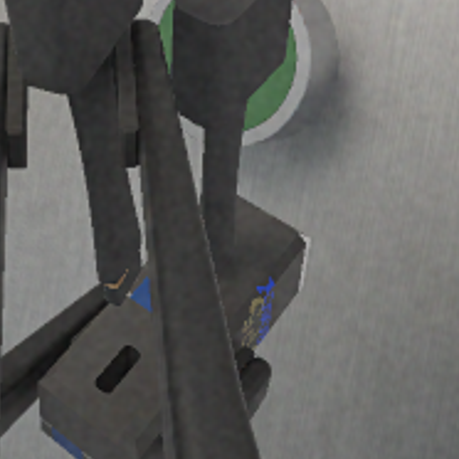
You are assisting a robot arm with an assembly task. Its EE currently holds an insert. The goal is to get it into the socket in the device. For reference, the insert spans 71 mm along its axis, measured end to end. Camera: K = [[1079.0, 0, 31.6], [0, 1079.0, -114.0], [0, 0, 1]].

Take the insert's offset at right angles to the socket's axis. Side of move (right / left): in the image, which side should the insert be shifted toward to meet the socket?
Left
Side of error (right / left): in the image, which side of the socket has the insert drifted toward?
Right
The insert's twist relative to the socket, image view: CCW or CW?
CCW
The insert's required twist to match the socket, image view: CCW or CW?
CW
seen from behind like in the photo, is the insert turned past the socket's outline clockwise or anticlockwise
anticlockwise
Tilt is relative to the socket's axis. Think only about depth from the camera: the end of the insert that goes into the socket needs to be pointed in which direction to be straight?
Away from the camera
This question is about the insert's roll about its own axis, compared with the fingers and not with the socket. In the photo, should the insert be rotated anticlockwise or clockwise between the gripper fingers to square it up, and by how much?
It should be rotated 29.3° anticlockwise between the fingers.
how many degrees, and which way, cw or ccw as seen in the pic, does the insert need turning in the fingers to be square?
29.3° ccw
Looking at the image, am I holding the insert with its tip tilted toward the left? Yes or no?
No
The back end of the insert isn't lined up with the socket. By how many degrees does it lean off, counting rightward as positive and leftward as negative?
-6.8°
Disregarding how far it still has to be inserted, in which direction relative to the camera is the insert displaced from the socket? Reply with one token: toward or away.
away
